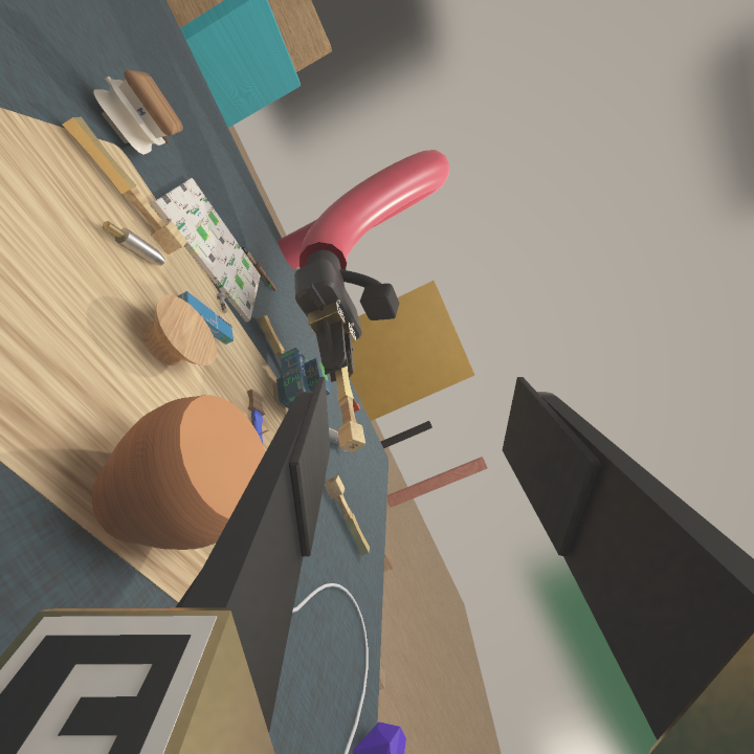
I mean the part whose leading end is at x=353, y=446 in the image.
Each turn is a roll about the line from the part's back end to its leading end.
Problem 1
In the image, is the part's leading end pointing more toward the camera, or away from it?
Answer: Toward

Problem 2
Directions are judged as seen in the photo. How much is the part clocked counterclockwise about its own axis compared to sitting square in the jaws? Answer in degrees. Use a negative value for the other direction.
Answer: +24
